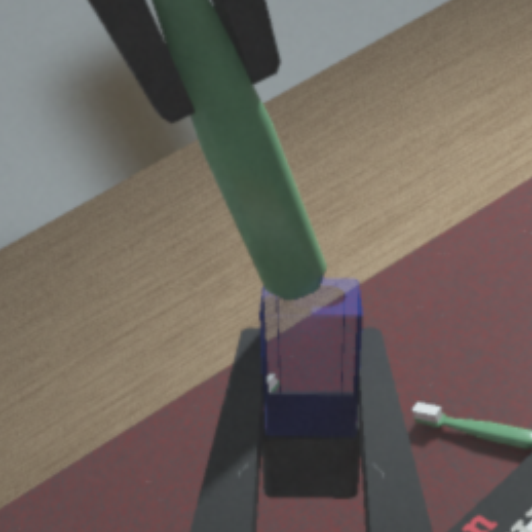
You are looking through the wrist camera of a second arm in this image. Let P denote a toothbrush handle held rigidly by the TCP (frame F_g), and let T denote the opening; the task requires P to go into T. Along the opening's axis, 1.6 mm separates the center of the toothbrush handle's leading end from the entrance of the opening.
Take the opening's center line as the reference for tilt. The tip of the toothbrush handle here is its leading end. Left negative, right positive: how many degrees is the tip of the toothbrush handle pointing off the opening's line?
20°
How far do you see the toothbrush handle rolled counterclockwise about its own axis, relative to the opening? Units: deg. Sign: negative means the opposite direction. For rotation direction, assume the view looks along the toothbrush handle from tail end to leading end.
2
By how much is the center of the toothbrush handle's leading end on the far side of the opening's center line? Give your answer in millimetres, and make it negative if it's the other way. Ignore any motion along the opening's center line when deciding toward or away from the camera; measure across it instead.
-0.9
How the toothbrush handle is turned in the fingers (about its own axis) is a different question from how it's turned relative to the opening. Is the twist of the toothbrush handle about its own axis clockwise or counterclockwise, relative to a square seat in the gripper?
clockwise
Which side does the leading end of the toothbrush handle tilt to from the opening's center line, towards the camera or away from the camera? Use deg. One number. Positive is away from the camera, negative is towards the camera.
-1
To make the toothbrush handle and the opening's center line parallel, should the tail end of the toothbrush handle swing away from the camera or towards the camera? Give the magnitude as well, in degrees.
towards, 1°
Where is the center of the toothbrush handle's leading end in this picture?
(301, 291)
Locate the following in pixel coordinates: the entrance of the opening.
(310, 295)
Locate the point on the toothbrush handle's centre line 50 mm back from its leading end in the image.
(208, 68)
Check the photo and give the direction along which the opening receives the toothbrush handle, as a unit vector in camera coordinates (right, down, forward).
[0.02, 0.81, 0.58]
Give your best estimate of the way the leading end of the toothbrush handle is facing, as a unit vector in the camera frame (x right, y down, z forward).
[0.35, 0.77, 0.53]
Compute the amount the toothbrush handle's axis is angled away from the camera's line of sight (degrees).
63°
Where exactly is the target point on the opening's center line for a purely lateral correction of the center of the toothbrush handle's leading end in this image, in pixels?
(310, 289)
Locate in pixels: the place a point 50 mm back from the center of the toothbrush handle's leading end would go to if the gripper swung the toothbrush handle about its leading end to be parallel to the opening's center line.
(299, 49)
